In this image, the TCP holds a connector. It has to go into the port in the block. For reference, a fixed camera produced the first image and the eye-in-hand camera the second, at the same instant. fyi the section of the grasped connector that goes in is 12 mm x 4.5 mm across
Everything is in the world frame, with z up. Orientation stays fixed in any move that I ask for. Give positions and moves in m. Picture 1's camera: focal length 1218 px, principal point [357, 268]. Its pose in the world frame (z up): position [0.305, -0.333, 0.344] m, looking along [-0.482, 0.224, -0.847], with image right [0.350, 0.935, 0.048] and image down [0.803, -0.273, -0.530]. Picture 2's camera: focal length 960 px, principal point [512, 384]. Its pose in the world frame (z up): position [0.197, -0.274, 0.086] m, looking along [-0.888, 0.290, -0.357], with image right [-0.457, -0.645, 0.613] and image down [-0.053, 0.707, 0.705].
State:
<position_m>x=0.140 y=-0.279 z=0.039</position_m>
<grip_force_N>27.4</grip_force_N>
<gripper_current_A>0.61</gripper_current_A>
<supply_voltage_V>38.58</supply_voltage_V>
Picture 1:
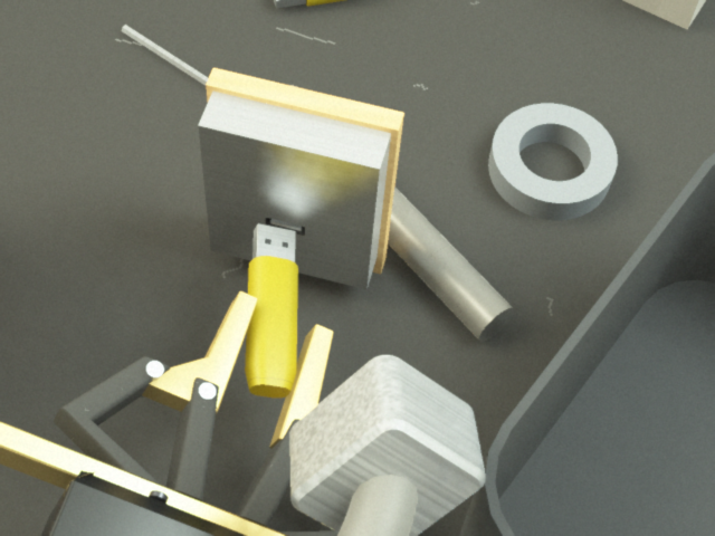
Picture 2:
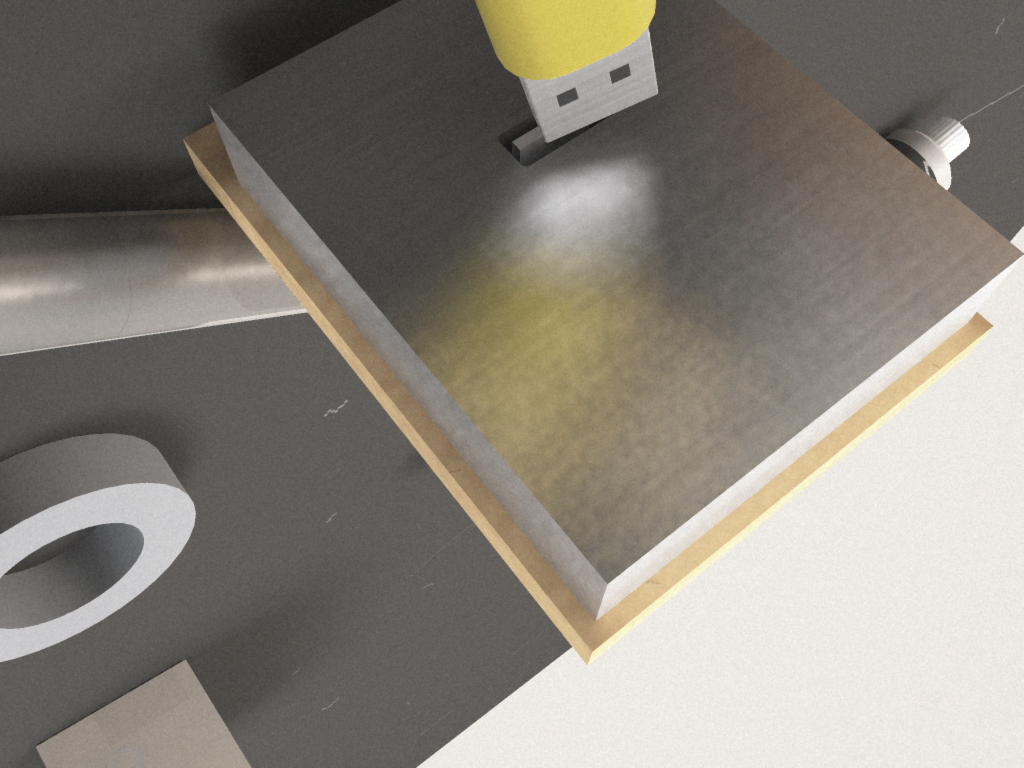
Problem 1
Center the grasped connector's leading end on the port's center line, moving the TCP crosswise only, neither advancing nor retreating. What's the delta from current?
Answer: x=0.001 y=0.002 z=-0.003
